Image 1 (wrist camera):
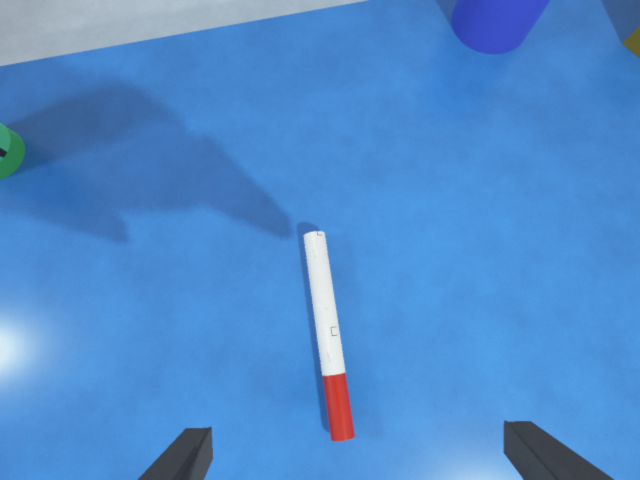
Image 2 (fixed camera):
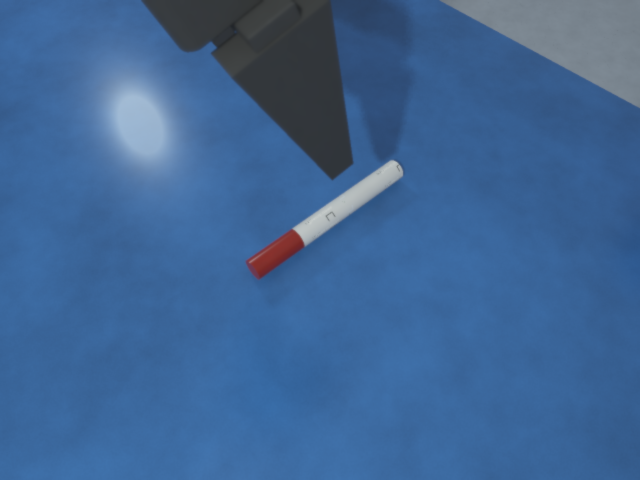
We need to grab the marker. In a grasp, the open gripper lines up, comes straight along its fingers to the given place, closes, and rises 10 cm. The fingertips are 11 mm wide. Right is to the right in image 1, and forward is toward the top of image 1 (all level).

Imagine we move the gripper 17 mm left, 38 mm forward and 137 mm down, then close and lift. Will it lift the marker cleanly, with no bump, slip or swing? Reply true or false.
true
